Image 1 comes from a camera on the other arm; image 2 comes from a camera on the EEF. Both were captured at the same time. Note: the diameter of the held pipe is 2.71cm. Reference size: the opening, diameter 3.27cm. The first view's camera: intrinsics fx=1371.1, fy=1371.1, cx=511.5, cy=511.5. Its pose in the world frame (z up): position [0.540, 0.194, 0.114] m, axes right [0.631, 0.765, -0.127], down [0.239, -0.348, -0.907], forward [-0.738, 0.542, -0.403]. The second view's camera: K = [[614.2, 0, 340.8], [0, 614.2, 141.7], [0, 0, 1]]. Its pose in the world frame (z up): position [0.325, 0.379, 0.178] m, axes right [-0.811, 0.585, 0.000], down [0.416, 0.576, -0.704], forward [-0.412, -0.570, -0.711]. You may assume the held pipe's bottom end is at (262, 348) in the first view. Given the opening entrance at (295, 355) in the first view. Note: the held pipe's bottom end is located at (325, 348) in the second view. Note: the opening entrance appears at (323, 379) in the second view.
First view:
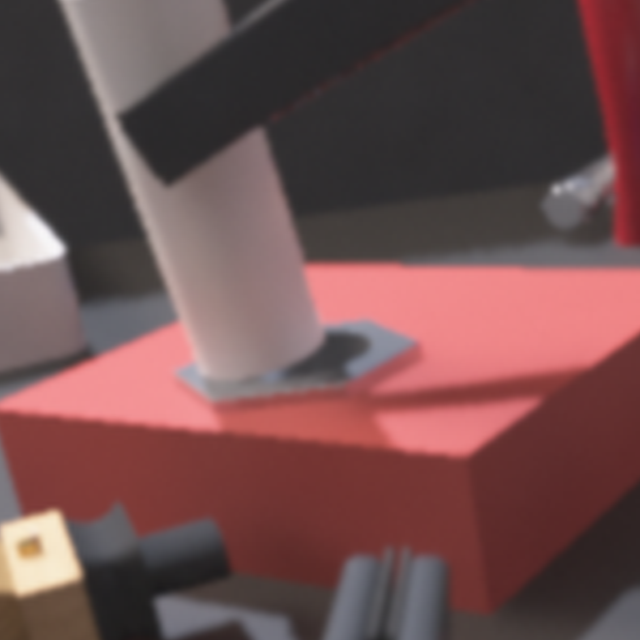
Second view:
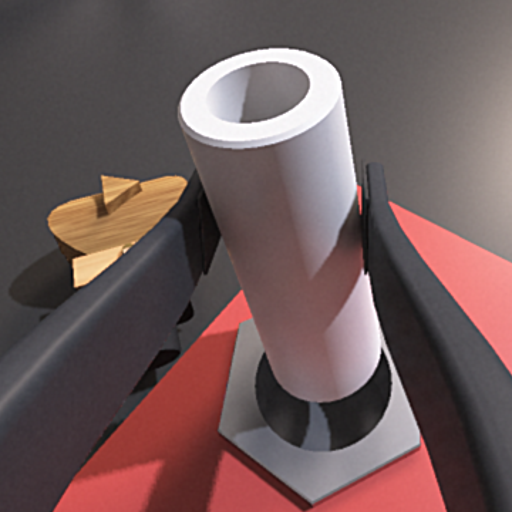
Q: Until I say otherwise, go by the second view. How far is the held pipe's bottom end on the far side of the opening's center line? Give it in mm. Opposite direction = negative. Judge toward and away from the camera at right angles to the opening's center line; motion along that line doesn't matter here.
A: 7
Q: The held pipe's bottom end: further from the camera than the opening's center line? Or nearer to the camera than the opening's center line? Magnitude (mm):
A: 7 mm further
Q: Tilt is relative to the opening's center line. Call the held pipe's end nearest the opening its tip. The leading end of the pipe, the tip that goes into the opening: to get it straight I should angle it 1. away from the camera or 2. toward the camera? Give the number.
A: 1
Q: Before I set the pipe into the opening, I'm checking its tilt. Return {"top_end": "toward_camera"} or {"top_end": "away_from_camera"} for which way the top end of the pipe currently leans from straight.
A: {"top_end": "away_from_camera"}
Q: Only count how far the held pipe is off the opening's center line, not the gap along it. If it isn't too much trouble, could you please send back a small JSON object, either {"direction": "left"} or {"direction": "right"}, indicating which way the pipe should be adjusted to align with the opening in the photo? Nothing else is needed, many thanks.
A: {"direction": "left"}
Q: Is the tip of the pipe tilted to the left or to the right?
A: The tip is tilted to the right.
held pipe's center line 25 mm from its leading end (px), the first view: (224, 236)
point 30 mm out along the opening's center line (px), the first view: (266, 212)
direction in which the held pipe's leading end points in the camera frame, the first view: [0.21, 0.83, 0.51]
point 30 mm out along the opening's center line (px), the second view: (320, 315)
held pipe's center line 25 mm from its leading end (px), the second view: (308, 285)
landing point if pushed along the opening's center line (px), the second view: (325, 352)
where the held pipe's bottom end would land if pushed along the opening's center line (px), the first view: (264, 359)
